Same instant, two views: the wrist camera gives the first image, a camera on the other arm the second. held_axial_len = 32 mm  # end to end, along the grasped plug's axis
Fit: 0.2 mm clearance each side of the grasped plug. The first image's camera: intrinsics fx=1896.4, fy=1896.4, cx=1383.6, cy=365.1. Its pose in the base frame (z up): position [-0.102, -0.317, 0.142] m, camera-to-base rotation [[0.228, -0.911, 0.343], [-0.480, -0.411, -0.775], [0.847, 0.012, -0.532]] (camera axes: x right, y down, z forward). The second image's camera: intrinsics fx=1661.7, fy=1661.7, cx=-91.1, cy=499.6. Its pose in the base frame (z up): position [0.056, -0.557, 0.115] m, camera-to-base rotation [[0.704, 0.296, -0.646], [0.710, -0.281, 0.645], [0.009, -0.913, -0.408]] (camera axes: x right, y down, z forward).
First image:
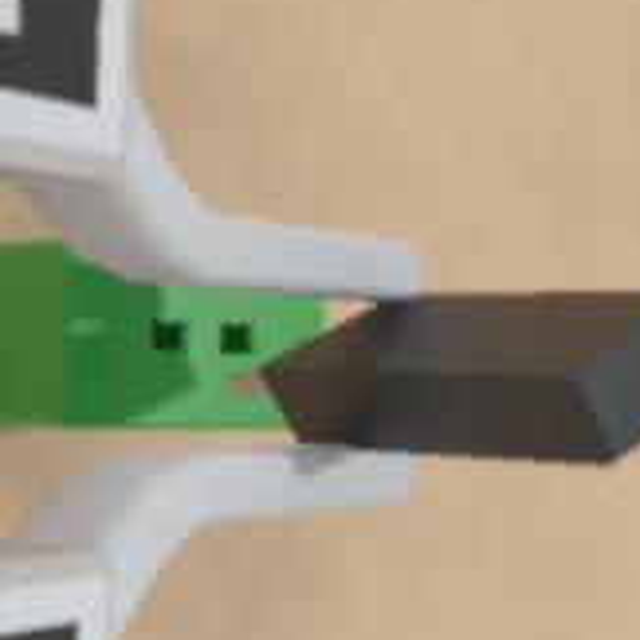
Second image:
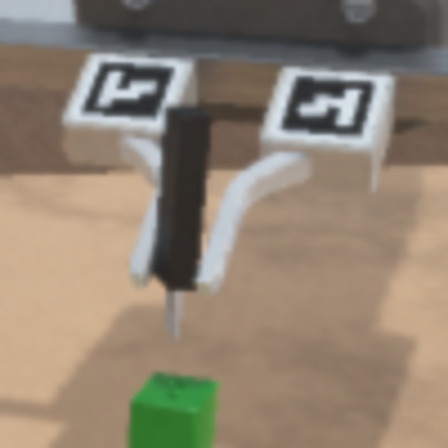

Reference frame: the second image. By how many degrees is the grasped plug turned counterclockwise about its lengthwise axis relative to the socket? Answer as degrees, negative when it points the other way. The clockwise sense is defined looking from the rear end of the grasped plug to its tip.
30
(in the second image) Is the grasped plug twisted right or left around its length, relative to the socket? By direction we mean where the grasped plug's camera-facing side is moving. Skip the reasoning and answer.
Right
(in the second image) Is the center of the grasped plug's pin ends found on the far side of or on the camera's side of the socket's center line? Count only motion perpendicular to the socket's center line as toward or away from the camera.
Far side
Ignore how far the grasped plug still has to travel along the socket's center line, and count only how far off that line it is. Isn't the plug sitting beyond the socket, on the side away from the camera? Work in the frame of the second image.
Yes
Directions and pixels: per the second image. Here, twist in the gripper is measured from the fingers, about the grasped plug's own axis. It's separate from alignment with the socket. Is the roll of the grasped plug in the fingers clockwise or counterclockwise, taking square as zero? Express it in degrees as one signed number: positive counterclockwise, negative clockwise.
30
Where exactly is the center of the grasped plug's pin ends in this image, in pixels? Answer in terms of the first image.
[268, 367]
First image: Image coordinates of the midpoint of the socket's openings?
[204, 338]
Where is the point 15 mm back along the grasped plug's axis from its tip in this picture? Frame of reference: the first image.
[433, 370]
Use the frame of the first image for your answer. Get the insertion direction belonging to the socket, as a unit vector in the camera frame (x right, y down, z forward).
[-0.85, -0.01, 0.53]
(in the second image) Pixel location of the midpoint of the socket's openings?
[175, 389]
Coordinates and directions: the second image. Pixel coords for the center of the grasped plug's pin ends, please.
[170, 332]
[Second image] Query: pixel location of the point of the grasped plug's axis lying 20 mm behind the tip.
[181, 197]
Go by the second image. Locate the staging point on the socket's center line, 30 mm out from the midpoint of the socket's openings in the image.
[191, 188]
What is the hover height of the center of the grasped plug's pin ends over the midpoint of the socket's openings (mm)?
8
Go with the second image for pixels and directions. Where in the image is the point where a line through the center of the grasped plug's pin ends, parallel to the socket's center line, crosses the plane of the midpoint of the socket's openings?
[166, 386]
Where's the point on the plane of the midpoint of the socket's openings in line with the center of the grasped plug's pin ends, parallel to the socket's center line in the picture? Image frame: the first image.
[187, 365]
